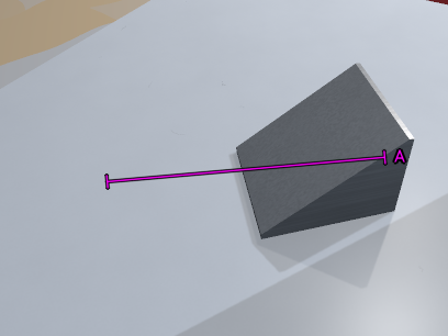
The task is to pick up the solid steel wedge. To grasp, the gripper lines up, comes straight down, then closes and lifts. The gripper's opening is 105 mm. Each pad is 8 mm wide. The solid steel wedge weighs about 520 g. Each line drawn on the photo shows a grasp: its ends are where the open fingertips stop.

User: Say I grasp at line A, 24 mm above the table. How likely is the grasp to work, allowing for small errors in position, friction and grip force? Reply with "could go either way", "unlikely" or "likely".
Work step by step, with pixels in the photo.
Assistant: Open fingertips: [107, 181] and [384, 157]
Way in: a finger hits the solid steel wedge at [395, 120].
Answer: unlikely
